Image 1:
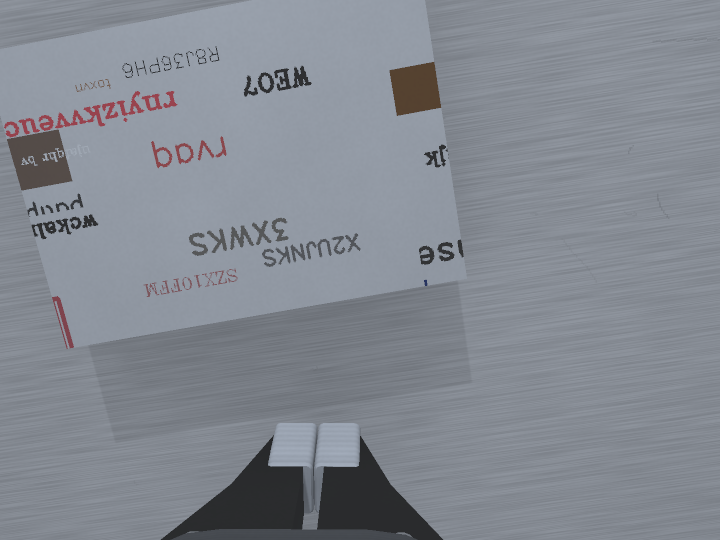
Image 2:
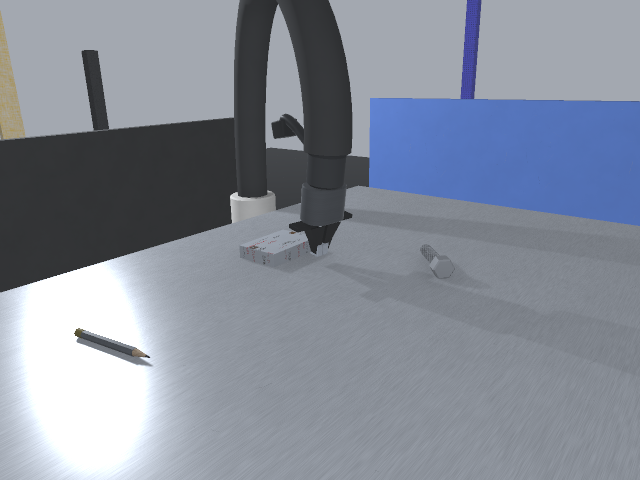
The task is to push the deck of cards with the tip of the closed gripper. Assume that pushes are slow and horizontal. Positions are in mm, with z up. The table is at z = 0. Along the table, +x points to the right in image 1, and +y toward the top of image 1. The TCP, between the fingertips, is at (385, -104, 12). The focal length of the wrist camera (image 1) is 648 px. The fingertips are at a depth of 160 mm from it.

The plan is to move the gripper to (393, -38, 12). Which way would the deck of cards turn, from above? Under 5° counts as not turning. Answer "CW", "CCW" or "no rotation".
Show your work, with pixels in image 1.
The push goes from (318, 445) to (351, 174).
In image 1, it goes mostly up.
The center of mass is at (240, 167).
The push's line passes right of the center of mass.
Pushing up, right of the center of mass, turns it counterclockwise.
Answer: CCW

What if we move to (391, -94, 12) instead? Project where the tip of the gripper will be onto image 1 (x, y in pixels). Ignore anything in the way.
(342, 405)
